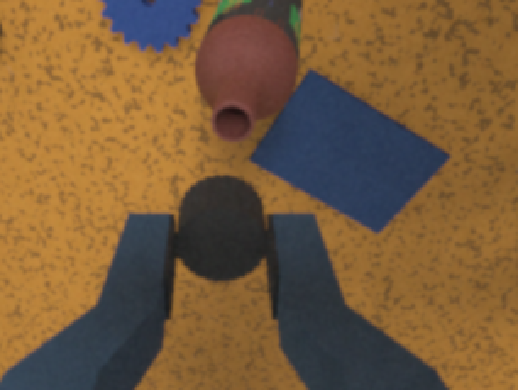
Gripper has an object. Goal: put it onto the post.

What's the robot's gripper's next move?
Tilt the object's rear end 7° to the left and 2° away from the viewer, pivoting on its leading end. Move the object 2.7 mm to the left. Then push it straight on.
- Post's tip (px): x=232, y=123
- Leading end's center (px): x=221, y=211
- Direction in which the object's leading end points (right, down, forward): [0.00, -0.60, 0.80]
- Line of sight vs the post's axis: 26°
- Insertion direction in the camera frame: [0.13, -0.60, 0.79]
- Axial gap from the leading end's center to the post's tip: 44.3 mm
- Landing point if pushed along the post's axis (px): x=240, y=127
